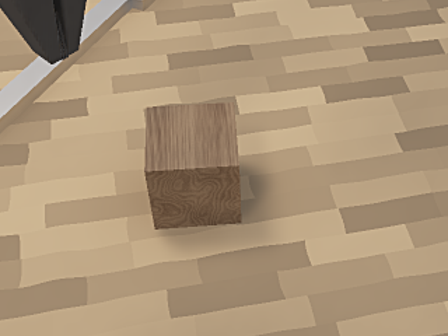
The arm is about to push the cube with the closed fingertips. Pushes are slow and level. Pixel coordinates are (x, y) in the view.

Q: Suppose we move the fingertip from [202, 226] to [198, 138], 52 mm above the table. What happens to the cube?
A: It slides, and turns counterclockwise by about 20° (seen from above).
